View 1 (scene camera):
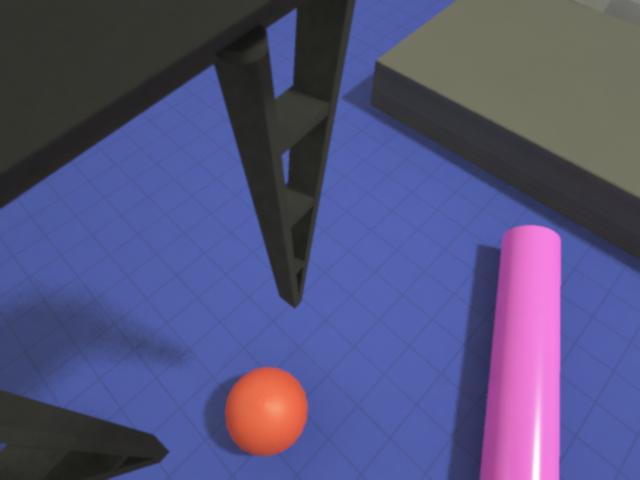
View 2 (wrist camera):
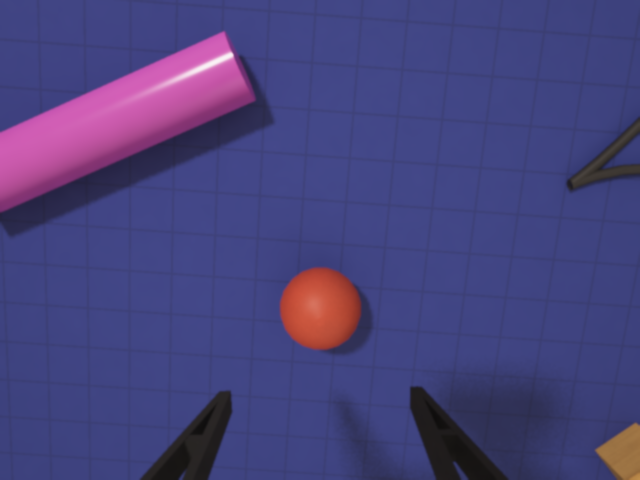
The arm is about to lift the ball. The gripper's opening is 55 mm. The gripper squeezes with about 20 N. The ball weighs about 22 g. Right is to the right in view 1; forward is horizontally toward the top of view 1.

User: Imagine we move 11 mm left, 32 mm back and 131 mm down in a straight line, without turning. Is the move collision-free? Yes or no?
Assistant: No
